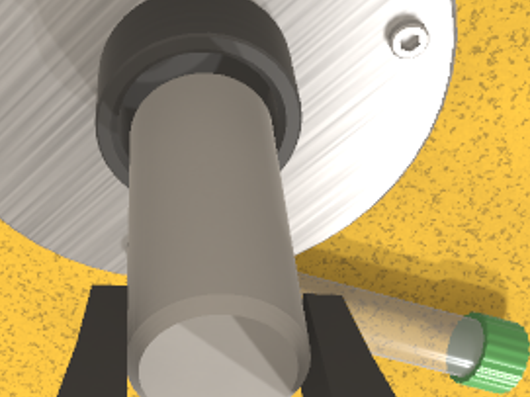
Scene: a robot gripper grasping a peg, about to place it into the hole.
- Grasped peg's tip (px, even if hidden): [200, 130]
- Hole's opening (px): [197, 128]
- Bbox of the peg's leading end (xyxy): [141, 77, 260, 179]
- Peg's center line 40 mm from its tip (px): [213, 314]
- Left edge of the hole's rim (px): [118, 135]
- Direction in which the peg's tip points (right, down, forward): [0.04, -0.65, 0.75]
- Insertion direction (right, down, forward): [0.04, -0.65, 0.75]
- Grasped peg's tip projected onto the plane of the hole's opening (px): [199, 121]
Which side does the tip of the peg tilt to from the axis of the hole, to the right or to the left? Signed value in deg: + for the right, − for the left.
+0.1
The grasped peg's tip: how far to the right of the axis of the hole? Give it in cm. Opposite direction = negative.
+0.04
